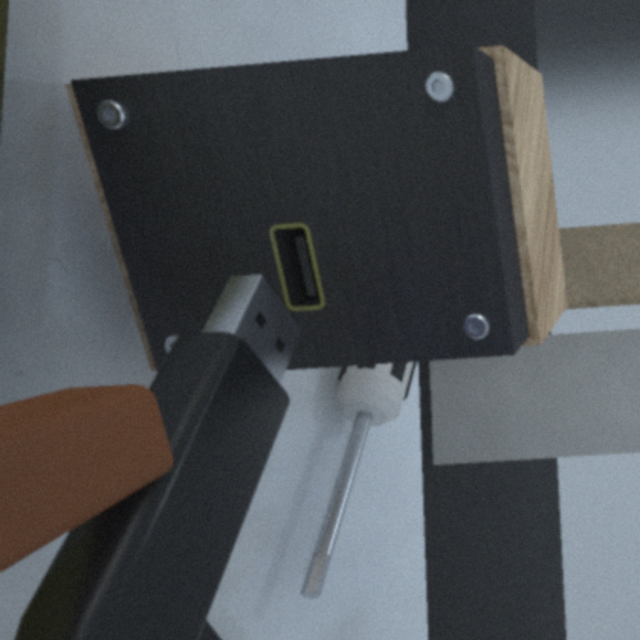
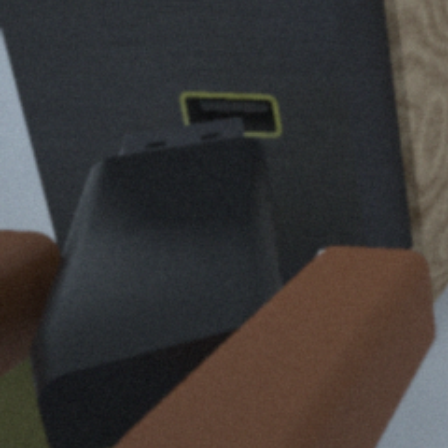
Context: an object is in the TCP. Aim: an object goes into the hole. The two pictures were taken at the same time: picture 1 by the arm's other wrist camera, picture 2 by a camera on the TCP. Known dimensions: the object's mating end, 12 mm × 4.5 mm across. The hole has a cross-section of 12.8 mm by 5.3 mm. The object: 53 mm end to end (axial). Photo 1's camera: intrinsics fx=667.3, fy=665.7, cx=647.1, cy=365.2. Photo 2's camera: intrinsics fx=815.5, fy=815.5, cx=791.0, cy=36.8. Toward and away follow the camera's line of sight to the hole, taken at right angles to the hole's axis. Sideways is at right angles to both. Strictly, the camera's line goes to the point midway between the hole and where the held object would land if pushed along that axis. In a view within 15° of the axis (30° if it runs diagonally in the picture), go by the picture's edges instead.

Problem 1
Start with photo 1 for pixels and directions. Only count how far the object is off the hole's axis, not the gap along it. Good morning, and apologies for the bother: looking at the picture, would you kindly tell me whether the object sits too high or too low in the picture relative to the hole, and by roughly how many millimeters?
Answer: Too low, by 3.9 mm
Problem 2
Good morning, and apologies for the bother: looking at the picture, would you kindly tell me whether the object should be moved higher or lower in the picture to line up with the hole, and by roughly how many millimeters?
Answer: Higher, by 3.9 mm
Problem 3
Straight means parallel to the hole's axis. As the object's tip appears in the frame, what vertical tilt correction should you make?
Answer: Tip tilted down
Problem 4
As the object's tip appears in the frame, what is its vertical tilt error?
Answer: Tip tilted up
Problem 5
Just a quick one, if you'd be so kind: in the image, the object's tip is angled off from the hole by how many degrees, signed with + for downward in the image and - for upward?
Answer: -34°
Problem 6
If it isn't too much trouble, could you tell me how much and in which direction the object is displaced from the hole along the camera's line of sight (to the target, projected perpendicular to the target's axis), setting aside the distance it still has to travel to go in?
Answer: 0.9 mm toward the camera
